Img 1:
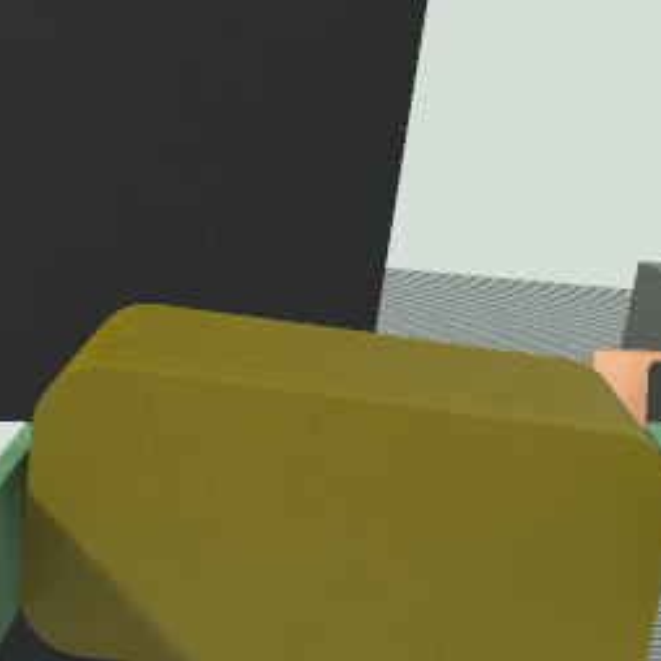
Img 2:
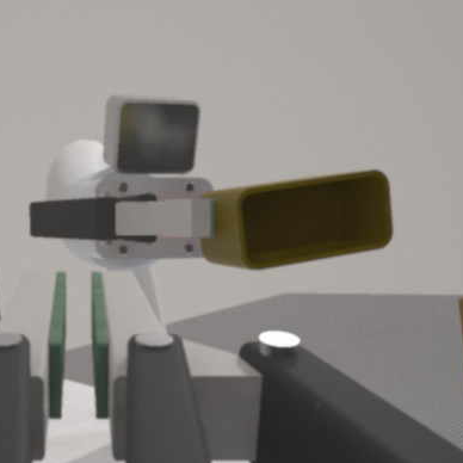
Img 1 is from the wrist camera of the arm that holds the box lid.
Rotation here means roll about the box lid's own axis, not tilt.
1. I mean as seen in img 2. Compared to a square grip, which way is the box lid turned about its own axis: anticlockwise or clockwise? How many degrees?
anticlockwise, 8°

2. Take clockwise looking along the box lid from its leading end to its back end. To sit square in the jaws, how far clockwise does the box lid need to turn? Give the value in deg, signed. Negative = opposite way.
8

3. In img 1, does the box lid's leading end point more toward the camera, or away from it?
away

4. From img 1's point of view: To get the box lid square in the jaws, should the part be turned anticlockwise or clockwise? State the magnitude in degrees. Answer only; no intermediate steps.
anticlockwise, 8°

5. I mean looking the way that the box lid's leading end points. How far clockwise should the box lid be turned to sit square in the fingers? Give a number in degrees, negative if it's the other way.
-8
